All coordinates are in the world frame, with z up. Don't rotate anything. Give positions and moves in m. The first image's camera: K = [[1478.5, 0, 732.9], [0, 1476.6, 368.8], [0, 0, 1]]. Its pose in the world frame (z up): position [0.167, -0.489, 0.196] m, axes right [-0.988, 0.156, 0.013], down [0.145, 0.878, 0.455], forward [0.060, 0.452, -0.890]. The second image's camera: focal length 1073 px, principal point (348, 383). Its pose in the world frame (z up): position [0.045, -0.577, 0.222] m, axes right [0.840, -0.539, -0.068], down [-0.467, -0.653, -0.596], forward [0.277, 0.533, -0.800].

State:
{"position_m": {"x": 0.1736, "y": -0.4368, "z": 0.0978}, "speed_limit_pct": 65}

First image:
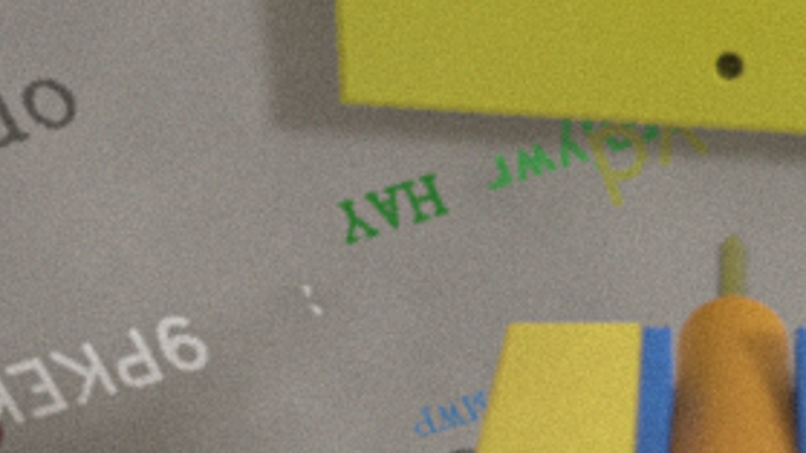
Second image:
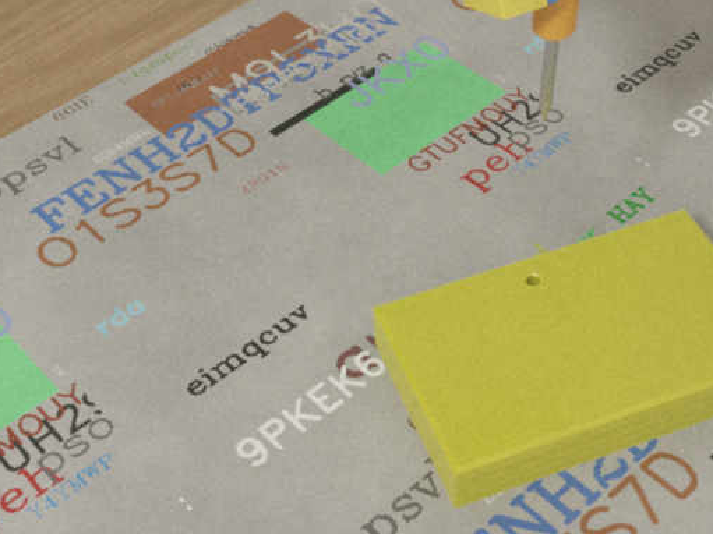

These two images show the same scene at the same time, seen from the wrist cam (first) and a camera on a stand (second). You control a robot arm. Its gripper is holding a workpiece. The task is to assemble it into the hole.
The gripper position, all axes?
{"x": 0.1736, "y": -0.4368, "z": 0.0978}
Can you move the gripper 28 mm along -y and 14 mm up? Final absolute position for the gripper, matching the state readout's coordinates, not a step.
{"x": 0.1736, "y": -0.4648, "z": 0.1118}
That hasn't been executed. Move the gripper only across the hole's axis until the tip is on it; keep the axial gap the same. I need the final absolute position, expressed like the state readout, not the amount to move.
{"x": 0.1732, "y": -0.4392, "z": 0.0978}
